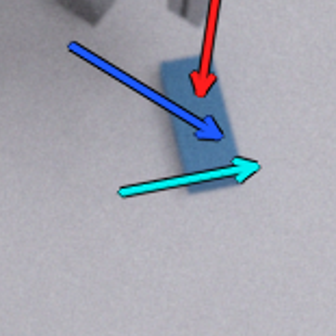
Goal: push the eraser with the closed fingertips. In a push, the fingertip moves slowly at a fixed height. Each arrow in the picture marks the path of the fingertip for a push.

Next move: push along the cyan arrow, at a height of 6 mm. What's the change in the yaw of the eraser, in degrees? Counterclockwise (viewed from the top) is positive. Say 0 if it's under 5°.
51

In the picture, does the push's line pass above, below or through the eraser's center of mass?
Below it

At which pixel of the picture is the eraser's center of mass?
[200, 122]

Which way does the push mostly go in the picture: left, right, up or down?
right

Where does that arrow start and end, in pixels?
From [122, 192] to [254, 166]
